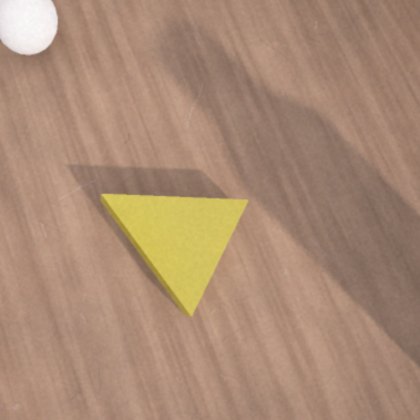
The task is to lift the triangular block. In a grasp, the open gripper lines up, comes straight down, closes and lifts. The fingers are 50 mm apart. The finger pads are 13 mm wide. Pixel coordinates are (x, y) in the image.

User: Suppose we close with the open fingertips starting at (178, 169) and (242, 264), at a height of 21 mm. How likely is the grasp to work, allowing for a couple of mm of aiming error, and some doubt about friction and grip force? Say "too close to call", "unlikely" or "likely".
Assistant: unlikely
